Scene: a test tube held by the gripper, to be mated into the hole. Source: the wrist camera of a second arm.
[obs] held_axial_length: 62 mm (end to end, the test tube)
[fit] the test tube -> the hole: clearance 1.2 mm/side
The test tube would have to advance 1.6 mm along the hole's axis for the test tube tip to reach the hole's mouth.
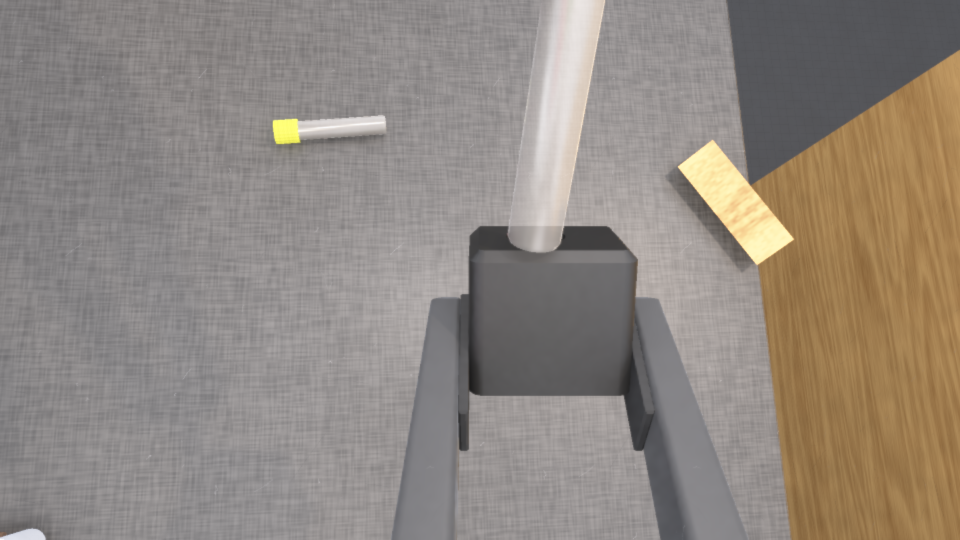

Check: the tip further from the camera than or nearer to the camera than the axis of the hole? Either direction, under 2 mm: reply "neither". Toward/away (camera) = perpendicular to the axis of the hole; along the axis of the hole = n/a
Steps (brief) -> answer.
Tip at (533, 242), hole at (535, 235)
Gap along the axis ≈ 1.6 mm
Pushed straight in, it lands at (533, 250)
Its miss has a component of 14.2 px nearer to the camera
Scale that way ≈ 1.12 px/mm
Offset = 14.2 / 1.12 = 12.7 mm
So: nearer
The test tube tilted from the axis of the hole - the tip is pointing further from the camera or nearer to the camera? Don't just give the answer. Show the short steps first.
If it were straight, the test tube would be seen about 77° from end-on
It's seen about 67° from end-on
Its rear end leans 77 - 67 = 10° nearer to the camera, so its tip points further from the camera
So: further
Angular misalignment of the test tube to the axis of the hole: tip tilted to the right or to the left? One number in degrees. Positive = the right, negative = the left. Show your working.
Tip at (533, 242)
30 mm back along its center line: (558, 89)
If it were straight, that would be at (537, 85)
The difference has a component of 21.3 px to the right
At about 5.51 px/mm, that's 21.3 / 5.51 = 3.9 mm
Its rear end leans asin(3.9 / 30) = 7° that way, so its tip points to the left
So: -7
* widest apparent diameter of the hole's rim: 60 px
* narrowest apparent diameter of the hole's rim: 13 px
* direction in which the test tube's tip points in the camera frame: [-0.11, 0.89, 0.44]
